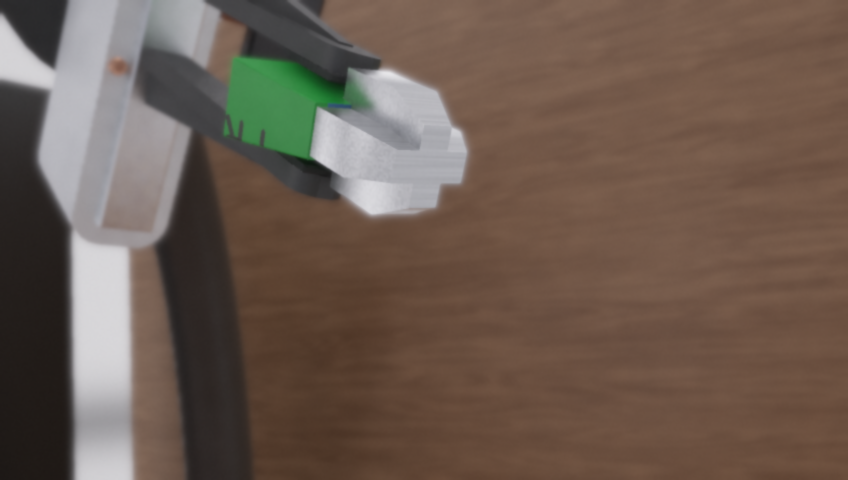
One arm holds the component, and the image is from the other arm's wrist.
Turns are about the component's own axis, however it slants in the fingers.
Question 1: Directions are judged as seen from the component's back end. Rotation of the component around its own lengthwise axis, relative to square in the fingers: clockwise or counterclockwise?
Clockwise
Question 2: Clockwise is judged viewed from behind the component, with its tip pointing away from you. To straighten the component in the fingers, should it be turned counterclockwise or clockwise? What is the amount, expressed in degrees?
Counterclockwise, 7°
